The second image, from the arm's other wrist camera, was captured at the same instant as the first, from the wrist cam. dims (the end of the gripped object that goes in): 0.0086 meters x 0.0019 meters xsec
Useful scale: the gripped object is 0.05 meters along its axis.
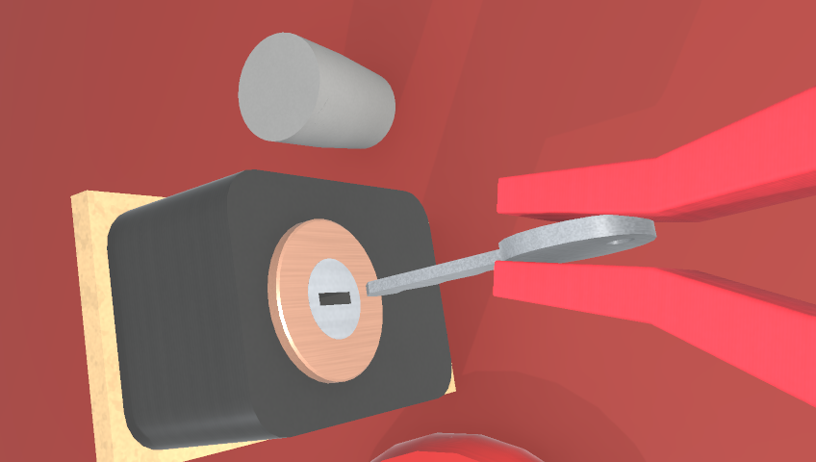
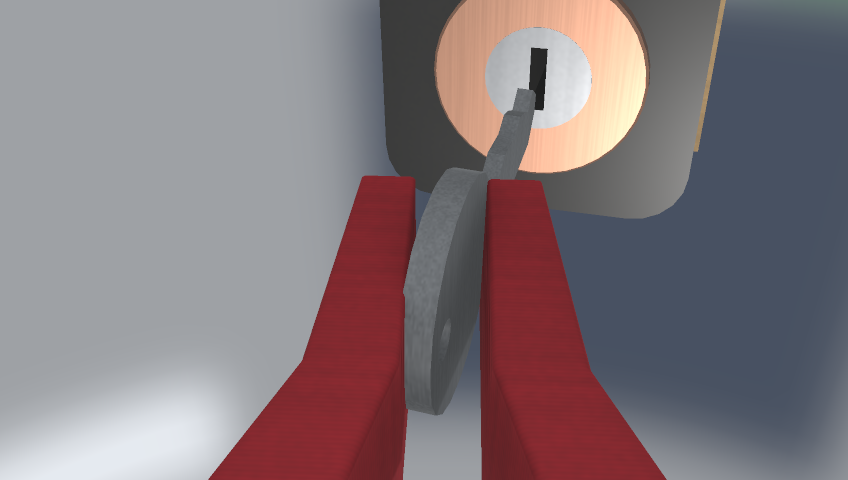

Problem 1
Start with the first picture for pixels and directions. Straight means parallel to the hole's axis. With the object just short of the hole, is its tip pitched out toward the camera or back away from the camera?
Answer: Back away from the camera

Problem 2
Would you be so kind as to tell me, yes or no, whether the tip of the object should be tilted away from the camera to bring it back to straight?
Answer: No
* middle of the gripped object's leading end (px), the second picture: (527, 102)
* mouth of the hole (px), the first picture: (335, 298)
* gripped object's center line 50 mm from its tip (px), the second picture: (413, 372)
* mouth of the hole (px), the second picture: (537, 79)
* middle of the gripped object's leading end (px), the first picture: (371, 290)

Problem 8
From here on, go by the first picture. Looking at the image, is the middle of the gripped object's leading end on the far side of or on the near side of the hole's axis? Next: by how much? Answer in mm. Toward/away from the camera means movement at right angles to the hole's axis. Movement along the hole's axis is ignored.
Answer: far side, 0.1 mm
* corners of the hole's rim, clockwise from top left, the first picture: (318, 293), (349, 291), (351, 303), (320, 305)
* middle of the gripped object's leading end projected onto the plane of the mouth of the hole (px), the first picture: (335, 298)
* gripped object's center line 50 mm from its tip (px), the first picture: (647, 224)
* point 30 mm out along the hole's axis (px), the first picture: (481, 267)

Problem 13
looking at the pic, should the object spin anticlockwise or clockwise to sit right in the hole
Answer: anticlockwise

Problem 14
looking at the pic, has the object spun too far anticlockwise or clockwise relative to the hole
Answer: clockwise
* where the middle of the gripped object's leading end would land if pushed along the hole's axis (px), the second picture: (537, 79)
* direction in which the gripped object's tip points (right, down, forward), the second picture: [0.28, -0.57, 0.77]

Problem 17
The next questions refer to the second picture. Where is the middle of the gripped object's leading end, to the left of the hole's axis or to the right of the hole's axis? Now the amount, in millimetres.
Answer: 0.0 mm
